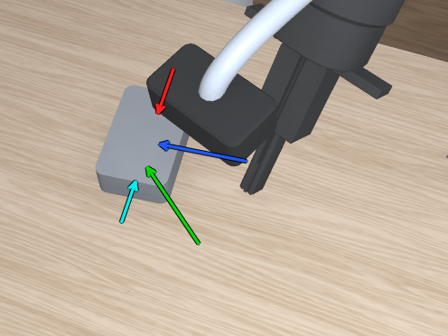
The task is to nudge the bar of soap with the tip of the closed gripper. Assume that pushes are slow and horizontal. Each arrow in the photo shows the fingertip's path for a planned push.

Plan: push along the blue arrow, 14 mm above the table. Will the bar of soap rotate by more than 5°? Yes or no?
No
